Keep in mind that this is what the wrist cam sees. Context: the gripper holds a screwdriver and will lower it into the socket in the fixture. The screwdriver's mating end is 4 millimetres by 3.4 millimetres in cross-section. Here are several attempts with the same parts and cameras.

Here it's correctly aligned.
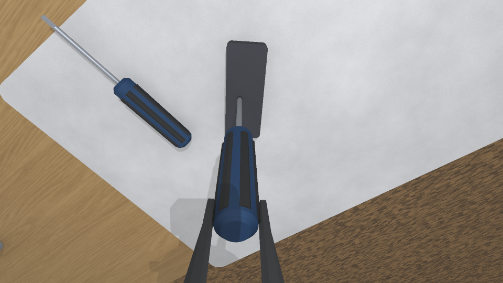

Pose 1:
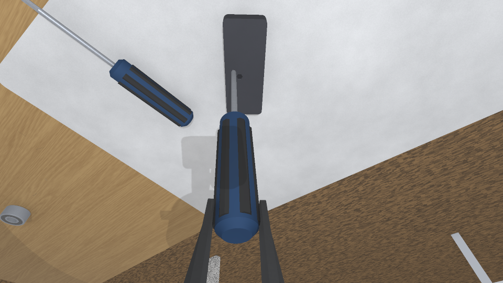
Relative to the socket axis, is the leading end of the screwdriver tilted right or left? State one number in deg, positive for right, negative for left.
-2

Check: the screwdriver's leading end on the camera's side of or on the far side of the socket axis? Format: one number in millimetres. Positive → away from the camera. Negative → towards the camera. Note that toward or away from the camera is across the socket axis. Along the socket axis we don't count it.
-6
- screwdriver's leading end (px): (233,71)

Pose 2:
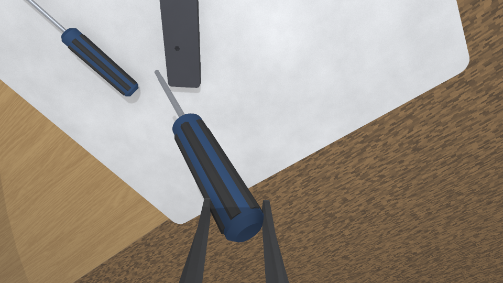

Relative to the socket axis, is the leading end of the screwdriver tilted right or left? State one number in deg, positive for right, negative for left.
-28

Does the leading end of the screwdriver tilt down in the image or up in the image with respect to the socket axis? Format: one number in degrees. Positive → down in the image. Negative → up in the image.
-13

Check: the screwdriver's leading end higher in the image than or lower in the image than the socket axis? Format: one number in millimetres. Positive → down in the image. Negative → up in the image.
4
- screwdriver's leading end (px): (156,72)

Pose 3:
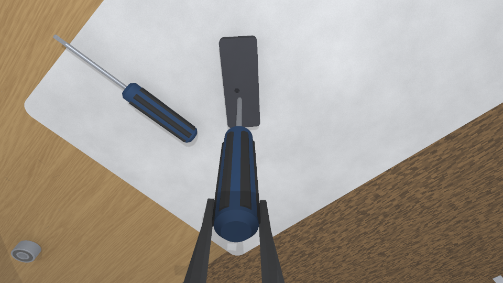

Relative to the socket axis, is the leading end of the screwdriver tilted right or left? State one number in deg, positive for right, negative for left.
0

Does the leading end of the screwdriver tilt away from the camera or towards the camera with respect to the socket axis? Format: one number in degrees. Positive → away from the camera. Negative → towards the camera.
0

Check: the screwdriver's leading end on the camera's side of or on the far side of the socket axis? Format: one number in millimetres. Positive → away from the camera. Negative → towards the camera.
0
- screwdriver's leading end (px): (239,99)

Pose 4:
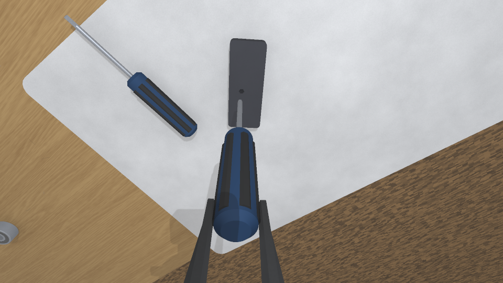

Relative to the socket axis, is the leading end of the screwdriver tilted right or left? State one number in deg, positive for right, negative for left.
0

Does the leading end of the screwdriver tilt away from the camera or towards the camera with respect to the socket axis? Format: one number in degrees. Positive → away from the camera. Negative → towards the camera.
0

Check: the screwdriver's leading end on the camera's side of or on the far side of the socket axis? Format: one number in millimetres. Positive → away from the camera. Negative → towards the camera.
0
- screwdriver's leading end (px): (240,101)

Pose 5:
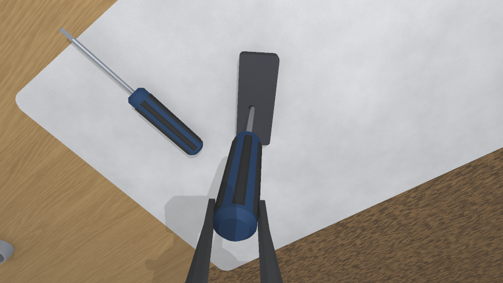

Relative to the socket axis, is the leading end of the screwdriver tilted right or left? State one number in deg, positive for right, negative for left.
5

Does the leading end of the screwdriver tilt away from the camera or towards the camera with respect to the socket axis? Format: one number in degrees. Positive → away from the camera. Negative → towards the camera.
4

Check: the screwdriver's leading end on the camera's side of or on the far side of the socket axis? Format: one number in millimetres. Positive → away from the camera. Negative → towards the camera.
0
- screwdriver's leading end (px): (252,108)

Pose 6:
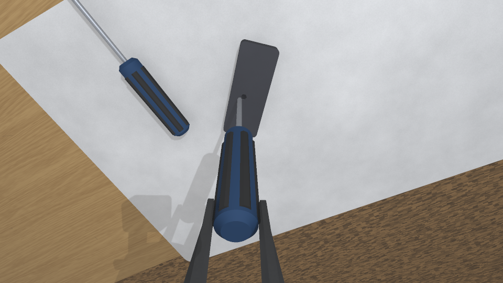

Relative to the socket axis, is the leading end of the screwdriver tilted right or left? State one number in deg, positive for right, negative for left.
0

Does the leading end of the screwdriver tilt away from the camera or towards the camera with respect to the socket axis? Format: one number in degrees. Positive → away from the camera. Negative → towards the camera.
0

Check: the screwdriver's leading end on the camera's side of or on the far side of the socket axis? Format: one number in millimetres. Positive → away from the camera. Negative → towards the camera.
0
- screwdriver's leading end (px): (239,99)

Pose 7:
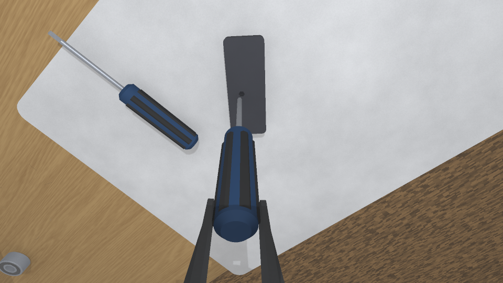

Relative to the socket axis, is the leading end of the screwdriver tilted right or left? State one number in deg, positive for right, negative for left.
-2

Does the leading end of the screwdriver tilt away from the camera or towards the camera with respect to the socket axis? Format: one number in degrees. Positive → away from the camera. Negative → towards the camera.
-3

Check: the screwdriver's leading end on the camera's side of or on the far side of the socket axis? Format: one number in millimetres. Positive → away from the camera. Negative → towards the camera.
4
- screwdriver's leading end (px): (239,99)
